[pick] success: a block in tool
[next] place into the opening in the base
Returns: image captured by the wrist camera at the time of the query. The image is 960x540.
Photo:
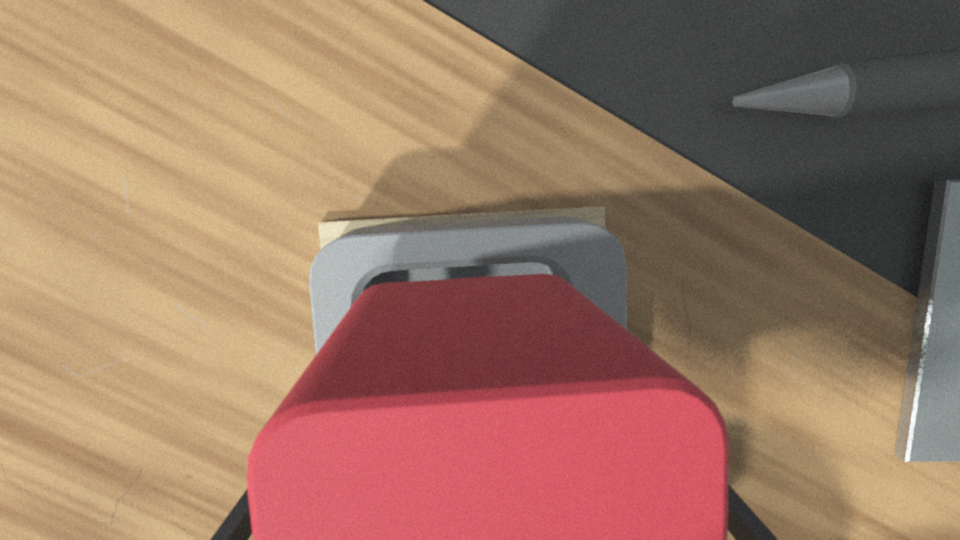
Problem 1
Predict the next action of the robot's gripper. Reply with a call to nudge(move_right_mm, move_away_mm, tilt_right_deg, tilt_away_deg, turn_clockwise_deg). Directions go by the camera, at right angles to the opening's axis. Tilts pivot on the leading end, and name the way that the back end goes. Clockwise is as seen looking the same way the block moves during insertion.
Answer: nudge(0.0, 0.4, 0, 0, 0)
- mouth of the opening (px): (466, 348)
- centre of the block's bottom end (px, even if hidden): (468, 364)
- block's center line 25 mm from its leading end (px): (476, 415)
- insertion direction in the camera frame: [-0.06, -0.15, 0.99]
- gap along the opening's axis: 12.4 mm
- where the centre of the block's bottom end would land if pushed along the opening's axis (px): (466, 346)
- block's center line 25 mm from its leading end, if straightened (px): (476, 415)
